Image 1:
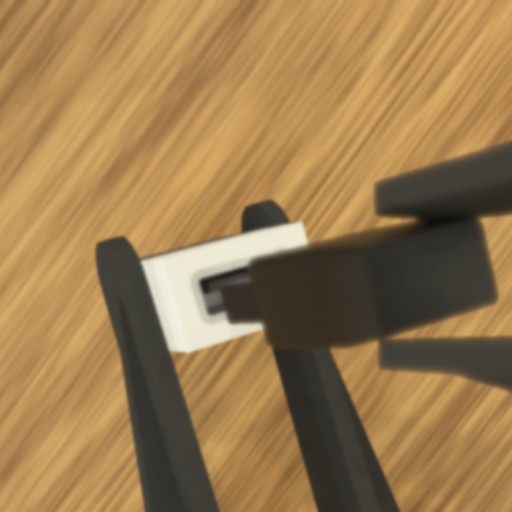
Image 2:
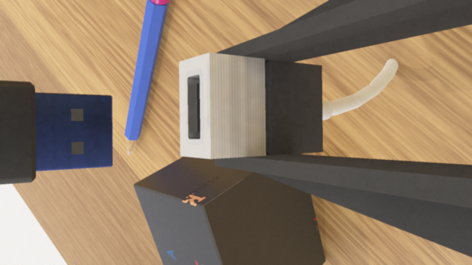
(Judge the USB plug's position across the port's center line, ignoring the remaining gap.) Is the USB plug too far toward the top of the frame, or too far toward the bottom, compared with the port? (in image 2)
Too far toward the bottom
